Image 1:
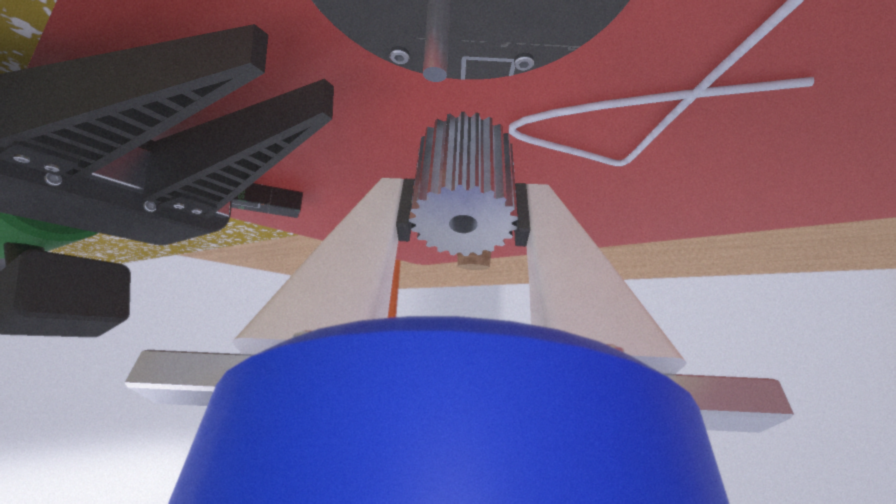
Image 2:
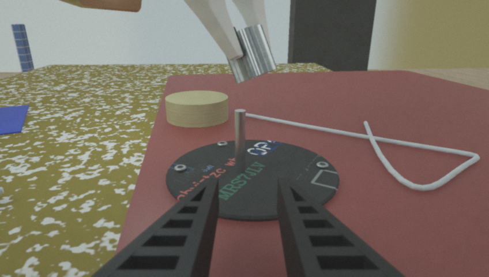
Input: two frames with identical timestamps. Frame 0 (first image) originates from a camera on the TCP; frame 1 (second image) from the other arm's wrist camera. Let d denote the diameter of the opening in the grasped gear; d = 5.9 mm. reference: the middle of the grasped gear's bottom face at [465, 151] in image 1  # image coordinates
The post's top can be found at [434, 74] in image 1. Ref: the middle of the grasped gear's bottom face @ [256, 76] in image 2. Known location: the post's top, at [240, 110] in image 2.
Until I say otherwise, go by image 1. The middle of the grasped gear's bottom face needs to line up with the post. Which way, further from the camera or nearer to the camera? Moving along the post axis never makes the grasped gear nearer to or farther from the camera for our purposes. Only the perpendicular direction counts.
Nearer
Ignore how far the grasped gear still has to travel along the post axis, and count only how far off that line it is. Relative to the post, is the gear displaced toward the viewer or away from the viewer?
Away from the viewer
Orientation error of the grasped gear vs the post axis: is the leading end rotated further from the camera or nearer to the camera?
Further
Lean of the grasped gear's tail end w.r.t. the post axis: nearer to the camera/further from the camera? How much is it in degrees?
Nearer, 24 degrees
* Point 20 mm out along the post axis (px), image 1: [429, 153]
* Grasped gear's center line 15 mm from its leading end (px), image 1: [464, 197]
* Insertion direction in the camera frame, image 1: [0.04, -0.98, 0.21]
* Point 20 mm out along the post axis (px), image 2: [240, 71]
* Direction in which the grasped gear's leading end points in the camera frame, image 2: [0.36, 0.93, 0.13]
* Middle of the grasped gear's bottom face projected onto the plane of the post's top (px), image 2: [256, 108]
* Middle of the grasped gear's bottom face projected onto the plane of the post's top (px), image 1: [468, 89]
